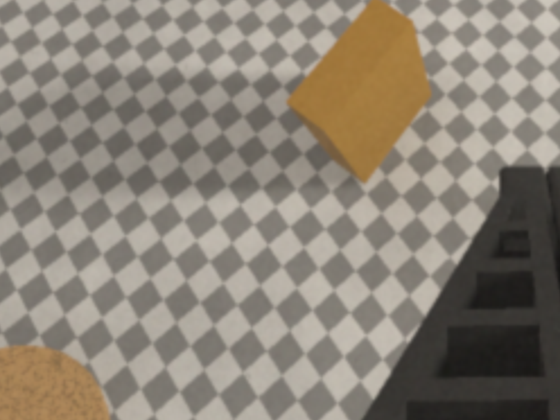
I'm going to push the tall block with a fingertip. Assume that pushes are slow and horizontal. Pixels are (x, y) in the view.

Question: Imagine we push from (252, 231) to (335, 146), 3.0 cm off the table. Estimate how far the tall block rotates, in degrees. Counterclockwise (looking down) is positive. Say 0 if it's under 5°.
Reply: 0
